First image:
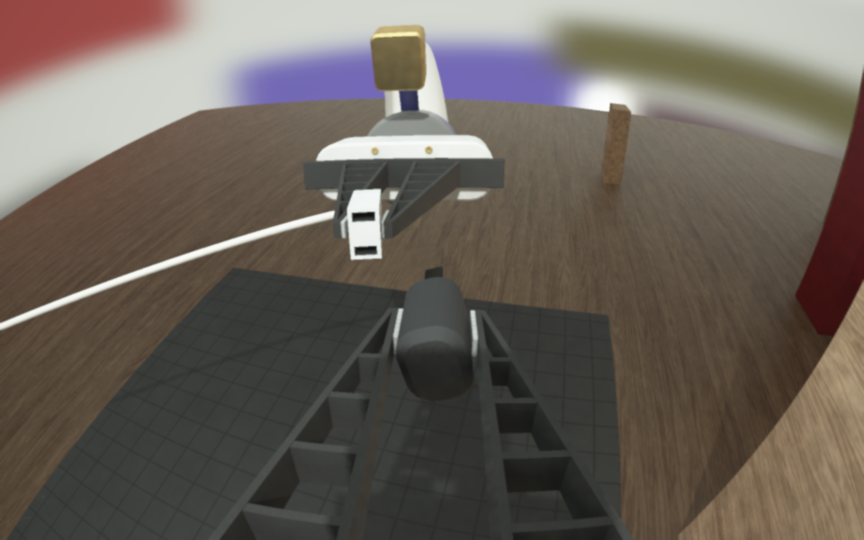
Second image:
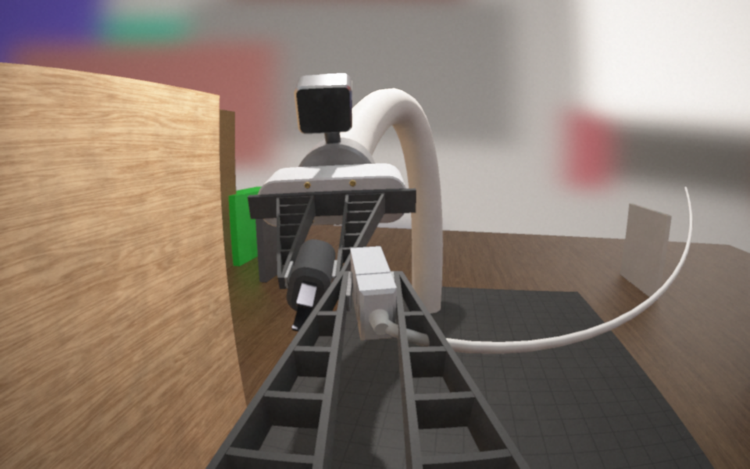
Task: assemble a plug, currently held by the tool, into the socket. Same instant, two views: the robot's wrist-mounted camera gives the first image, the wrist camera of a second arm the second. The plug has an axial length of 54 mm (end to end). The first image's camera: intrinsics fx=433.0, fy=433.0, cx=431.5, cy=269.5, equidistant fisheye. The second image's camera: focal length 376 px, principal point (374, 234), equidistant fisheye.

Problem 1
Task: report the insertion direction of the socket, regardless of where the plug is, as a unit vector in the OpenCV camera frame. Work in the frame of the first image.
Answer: [-0.09, -0.39, 0.92]
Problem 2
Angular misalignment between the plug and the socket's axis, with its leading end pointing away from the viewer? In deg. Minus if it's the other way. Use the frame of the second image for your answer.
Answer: 0
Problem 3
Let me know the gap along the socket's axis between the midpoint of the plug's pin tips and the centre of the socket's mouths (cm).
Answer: 0.1 cm
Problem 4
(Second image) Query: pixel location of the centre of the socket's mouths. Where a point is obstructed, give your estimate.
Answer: (365, 270)
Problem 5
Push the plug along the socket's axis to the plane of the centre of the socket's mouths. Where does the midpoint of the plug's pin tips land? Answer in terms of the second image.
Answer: (301, 320)
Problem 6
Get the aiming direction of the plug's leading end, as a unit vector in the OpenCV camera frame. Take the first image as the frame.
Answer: [0.03, -0.39, 0.92]
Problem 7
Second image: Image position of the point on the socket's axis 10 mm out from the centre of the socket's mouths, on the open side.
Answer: (362, 258)
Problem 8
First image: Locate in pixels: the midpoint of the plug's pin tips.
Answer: (438, 284)
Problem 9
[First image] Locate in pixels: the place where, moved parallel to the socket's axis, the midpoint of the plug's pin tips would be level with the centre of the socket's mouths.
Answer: (438, 283)
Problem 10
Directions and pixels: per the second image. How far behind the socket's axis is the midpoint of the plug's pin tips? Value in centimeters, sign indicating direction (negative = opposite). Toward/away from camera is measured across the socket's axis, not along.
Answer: 2.0
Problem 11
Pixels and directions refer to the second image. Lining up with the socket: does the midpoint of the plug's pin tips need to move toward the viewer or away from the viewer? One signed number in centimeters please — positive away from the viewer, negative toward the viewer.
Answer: -2.0
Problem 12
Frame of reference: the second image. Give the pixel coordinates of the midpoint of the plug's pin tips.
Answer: (301, 319)
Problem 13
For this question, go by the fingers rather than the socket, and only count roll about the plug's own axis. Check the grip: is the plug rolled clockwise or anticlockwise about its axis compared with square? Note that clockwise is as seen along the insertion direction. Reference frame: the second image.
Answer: Anticlockwise
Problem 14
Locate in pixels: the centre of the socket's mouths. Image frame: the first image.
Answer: (364, 233)
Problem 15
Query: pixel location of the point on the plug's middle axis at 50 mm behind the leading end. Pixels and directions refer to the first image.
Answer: (435, 362)
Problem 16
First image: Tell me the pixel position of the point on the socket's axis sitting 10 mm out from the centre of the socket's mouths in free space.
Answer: (362, 243)
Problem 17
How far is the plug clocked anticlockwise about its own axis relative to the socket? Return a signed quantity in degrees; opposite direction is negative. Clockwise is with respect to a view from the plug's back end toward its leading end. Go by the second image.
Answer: 15
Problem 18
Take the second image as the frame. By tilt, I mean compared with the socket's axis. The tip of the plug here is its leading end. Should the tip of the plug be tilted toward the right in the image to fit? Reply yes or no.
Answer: yes
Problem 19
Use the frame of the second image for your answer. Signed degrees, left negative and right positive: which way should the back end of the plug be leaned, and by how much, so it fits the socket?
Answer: -7°
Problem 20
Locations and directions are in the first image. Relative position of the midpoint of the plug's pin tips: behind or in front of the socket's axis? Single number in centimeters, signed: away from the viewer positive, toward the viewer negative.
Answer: 2.2
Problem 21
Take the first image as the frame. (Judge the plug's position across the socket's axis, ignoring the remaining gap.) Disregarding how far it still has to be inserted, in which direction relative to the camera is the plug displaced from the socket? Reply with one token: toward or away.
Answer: away
